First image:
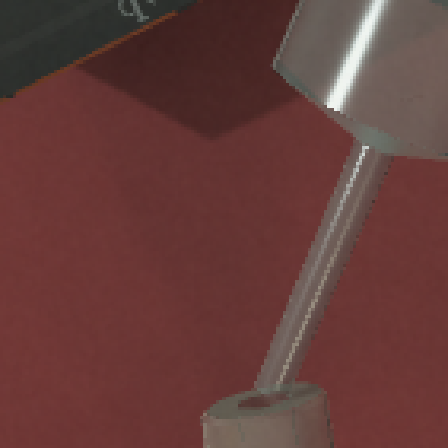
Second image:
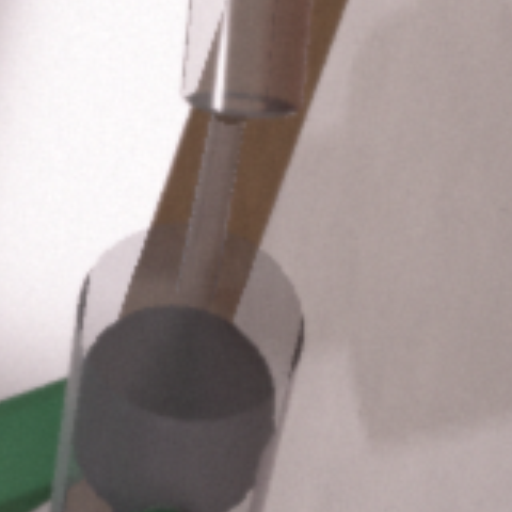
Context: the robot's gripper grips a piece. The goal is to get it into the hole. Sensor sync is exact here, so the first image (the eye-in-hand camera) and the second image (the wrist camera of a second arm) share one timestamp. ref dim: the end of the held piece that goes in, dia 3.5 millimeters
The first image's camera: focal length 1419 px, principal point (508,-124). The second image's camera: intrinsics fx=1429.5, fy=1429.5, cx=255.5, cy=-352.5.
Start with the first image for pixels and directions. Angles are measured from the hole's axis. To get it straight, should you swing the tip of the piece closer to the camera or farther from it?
closer

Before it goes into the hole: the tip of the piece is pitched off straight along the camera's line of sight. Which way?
Away from the lens

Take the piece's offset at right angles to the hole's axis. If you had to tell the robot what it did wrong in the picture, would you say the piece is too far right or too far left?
I'd say it's too far right.

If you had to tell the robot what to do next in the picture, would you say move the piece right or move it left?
I'd say move it left.

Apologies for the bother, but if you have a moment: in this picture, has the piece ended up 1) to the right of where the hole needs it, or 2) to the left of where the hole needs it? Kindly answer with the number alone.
1

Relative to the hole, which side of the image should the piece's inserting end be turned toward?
Right

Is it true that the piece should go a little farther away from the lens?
Yes

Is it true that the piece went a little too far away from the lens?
No
